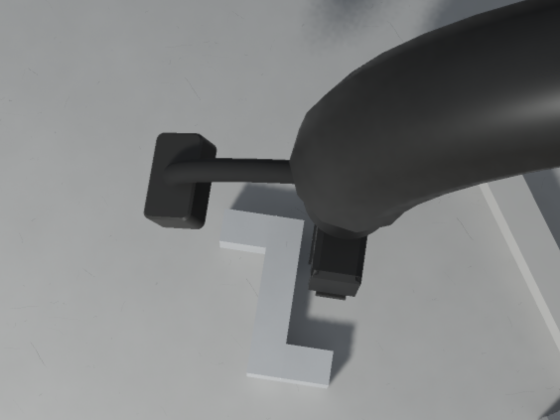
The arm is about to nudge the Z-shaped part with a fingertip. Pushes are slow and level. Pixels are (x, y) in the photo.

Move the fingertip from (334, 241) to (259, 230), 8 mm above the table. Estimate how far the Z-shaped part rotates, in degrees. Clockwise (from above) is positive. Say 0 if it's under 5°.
-27
